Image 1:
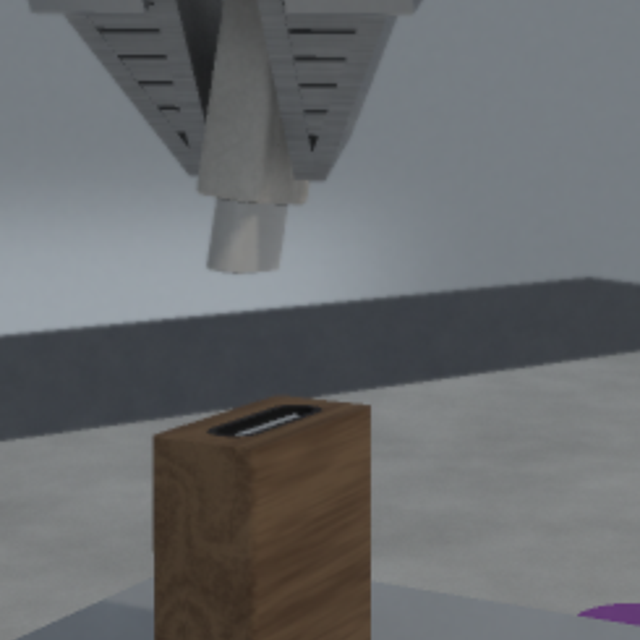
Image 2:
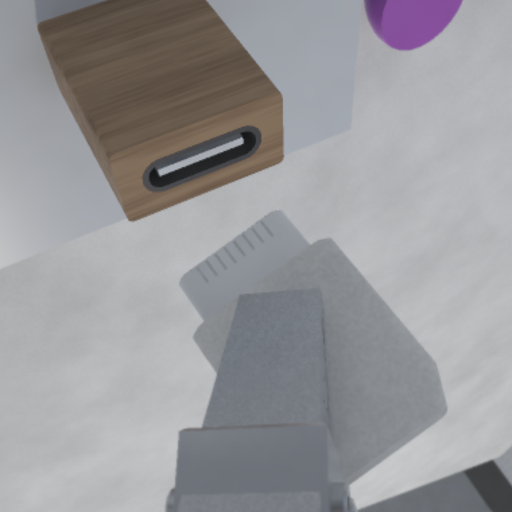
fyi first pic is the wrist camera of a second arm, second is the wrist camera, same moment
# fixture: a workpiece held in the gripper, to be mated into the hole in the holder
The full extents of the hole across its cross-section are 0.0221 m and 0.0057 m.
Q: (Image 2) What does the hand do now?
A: Swing the workpiece's rear end 4.4° to the left and 7.6° nearer to the camera, pivoting on its leading end. Turn it 14.6° clockwise, as seen from its rear end. Move the workpiece 4.4 mm to the right and 2.0 mm further from the camera. Then slide it straight in.

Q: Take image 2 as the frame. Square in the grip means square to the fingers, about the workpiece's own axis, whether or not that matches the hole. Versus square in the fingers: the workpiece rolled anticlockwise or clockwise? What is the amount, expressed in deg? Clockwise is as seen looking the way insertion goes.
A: anticlockwise, 4.5°
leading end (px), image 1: (243, 269)
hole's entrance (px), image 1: (266, 420)
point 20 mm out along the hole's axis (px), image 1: (266, 283)
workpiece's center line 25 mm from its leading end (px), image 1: (268, 95)
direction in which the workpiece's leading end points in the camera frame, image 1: [-0.14, 0.99, 0.02]
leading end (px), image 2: (231, 248)
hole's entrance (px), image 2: (203, 159)
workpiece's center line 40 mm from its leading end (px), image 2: (375, 440)
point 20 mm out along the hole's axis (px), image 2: (250, 231)
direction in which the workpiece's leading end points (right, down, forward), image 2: [-0.54, -0.75, 0.37]
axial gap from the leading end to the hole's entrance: 22.5 mm
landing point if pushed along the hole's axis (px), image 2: (179, 165)
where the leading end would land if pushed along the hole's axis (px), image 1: (244, 425)
